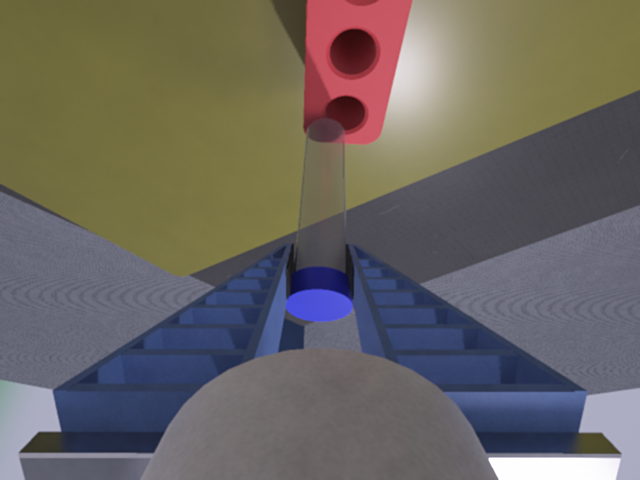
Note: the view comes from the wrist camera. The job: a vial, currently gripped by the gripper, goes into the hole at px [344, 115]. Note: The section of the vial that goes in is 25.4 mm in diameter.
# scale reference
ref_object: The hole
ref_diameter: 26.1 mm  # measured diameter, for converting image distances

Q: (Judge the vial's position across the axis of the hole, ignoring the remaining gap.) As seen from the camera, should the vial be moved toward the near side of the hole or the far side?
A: near
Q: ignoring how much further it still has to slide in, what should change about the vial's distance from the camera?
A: make it closer
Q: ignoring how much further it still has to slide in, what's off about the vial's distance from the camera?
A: it's too far
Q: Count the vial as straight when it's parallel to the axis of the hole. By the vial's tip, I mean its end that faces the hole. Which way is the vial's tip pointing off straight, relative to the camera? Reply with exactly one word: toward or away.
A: away
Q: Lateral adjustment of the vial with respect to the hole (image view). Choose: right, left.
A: Right
